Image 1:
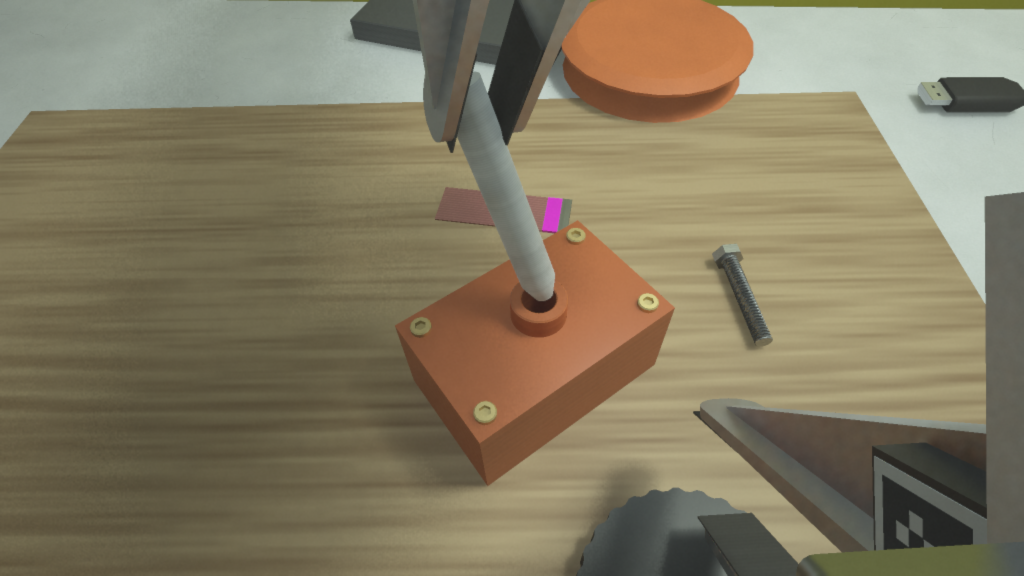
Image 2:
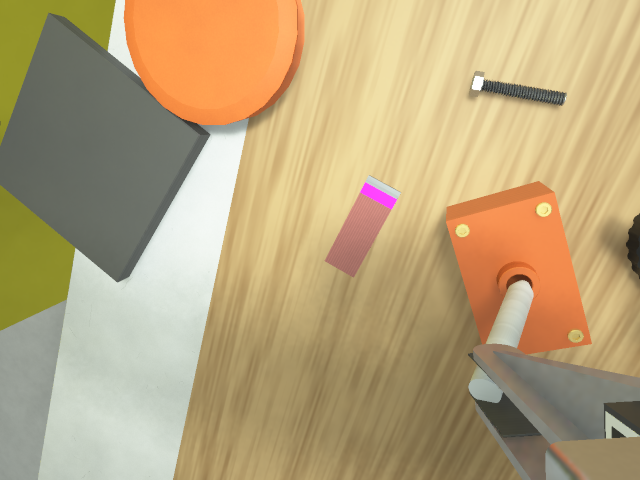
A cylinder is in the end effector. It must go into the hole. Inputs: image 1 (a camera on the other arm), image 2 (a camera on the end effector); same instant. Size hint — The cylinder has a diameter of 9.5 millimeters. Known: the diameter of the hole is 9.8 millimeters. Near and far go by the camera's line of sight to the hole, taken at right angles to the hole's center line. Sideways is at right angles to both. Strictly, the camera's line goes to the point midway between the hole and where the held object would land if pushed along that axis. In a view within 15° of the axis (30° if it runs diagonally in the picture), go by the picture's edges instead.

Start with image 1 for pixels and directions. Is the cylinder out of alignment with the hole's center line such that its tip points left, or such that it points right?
Right

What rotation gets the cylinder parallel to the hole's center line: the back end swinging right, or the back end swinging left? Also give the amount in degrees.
Right, 18°

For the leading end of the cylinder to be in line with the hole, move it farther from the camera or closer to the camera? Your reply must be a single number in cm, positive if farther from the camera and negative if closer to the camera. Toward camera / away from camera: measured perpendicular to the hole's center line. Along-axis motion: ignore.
0.05

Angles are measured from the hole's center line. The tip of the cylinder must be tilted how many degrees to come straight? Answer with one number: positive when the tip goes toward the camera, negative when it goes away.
-12°

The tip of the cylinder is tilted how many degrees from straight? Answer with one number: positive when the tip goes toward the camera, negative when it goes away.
+12°
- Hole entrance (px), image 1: [538, 297]
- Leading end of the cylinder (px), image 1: [543, 294]
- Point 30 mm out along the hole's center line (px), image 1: [540, 222]
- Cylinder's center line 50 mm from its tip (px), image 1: [477, 130]
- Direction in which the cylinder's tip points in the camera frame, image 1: [0.32, 0.72, 0.62]
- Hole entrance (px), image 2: [519, 285]
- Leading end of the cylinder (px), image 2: [523, 285]
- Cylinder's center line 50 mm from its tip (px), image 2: [493, 367]
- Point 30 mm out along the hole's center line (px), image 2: [532, 317]
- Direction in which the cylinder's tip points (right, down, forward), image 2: [0.52, -0.44, 0.73]
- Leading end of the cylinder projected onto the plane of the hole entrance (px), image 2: [522, 283]
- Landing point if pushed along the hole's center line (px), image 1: [543, 299]

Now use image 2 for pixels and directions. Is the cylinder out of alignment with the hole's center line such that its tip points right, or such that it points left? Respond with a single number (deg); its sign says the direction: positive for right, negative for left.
21
